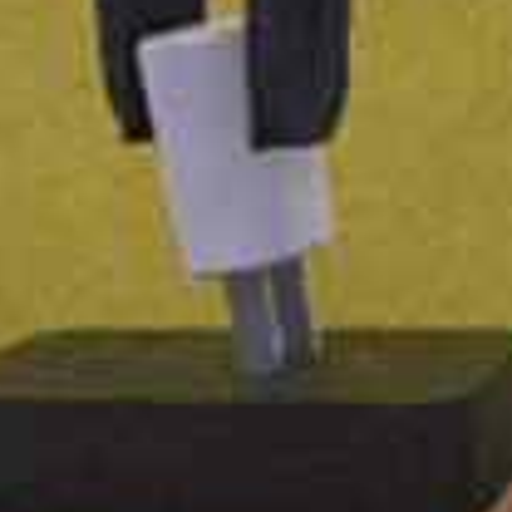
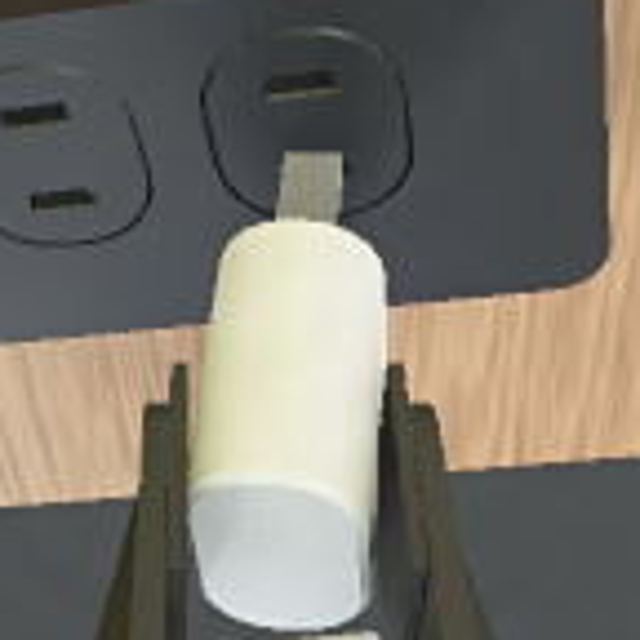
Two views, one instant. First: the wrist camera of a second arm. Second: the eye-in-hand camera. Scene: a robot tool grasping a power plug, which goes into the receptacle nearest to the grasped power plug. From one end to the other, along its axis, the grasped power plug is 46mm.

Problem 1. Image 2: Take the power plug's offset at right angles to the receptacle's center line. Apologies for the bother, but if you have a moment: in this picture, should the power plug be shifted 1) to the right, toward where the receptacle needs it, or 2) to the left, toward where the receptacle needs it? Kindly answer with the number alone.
2

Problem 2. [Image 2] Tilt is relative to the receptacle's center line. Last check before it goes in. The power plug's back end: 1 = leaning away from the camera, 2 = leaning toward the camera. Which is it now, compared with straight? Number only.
1

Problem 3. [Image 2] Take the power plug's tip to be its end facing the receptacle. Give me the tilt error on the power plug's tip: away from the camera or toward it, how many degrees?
Toward the camera, 3°

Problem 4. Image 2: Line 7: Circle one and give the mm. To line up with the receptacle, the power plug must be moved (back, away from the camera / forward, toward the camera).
Forward, toward the camera, 9.0 mm

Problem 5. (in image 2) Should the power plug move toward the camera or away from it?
toward

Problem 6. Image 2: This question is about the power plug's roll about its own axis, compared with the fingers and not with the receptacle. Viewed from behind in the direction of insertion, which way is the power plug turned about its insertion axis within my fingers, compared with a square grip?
Anticlockwise

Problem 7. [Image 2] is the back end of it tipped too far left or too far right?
left

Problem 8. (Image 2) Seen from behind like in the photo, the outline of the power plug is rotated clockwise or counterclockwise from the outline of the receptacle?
clockwise

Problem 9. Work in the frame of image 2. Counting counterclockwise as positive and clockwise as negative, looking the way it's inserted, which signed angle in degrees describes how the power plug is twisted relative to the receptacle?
-5°

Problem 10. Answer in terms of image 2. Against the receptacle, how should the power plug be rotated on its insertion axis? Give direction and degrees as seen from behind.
Anticlockwise 5°
